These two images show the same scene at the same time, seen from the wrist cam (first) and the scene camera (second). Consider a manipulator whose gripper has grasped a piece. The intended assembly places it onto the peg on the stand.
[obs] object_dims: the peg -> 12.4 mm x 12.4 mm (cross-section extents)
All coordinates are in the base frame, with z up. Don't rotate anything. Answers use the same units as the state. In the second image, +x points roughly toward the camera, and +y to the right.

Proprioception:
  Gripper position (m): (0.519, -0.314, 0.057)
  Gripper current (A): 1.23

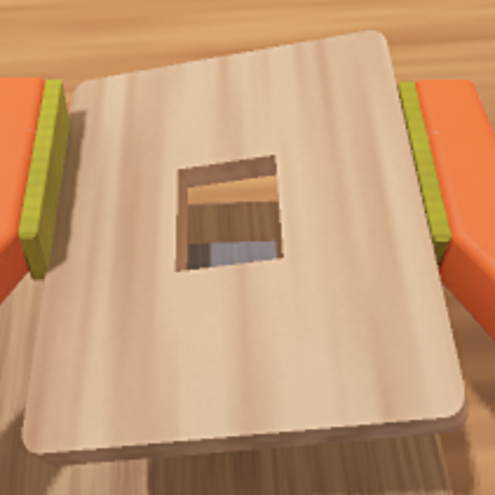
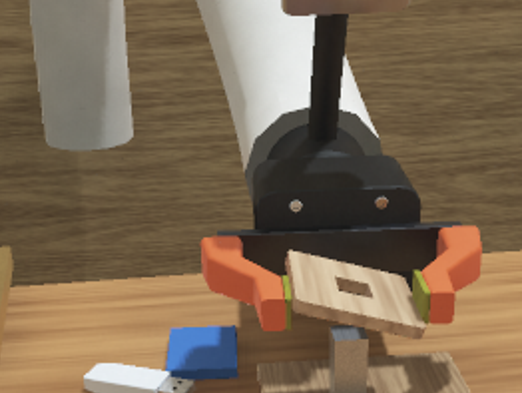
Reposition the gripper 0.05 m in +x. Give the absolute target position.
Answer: (0.569, -0.314, 0.057)
